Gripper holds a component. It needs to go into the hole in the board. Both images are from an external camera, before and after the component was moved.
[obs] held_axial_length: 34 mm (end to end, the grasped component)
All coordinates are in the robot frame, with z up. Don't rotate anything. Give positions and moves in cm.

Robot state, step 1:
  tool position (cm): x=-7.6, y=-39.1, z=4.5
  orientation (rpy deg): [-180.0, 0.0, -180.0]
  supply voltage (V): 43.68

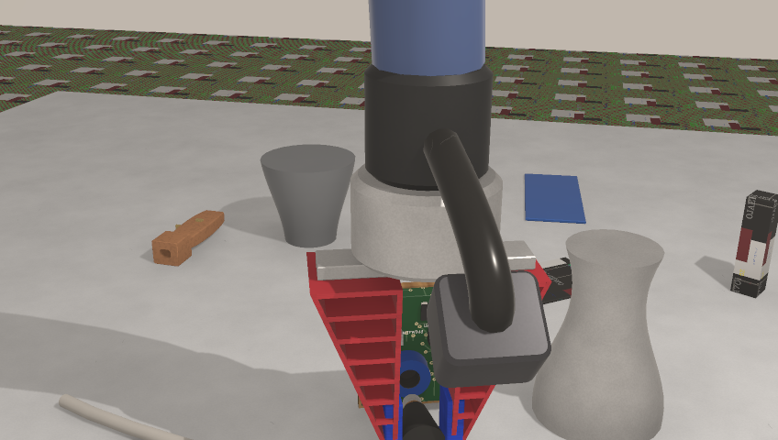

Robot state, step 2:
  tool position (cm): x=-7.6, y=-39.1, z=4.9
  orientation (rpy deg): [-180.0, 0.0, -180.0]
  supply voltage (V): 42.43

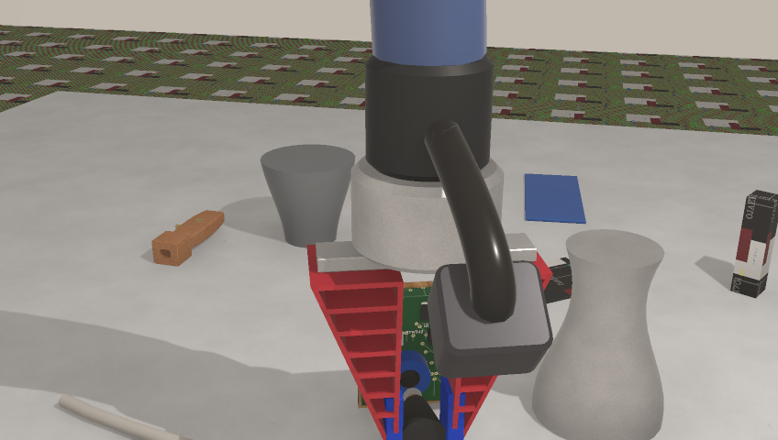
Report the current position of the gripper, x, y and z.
x=-7.6, y=-39.1, z=4.9

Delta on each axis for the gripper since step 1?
x=0.0, y=0.0, z=0.4
